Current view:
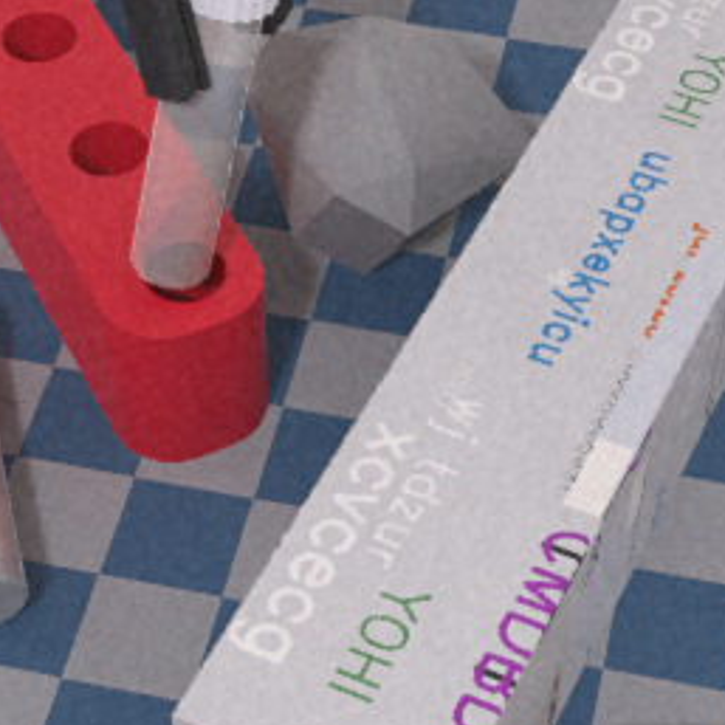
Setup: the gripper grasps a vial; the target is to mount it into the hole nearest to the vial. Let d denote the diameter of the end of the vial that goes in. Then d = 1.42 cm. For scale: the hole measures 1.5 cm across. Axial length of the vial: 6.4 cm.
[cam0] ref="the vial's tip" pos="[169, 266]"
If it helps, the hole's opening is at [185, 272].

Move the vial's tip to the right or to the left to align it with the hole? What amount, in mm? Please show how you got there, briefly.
Lower end at [169, 266], hole at [185, 272]
Gap along the axis ≈ 2.7 mm
Pushed straight in, it lands at [170, 277]
Its miss has a component of 15.6 px to the left
Scale that way ≈ 5.62 px/mm
Offset = 15.6 / 5.62 = 2.8 mm
Answer: right, 2.8 mm

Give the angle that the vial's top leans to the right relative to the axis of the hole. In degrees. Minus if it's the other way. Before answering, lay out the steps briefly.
Lower end at [169, 266]
50 mm back along its center line: [216, 24]
If it were straight, that would be at [150, 47]
The difference has a component of 68.3 px to the right
At about 6.24 px/mm, that's 68.3 / 6.24 = 10.9 mm
Its top leans asin(10.9 / 50) = 13° that way, so its lower end points to the left
Answer: 13

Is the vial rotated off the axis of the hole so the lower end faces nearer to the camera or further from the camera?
nearer

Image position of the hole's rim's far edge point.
[183, 242]

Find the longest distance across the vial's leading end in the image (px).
72 px

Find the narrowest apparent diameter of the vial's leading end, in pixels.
43 px

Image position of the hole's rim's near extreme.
[188, 302]

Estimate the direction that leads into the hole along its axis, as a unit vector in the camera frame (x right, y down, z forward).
[0.00, 0.61, 0.79]
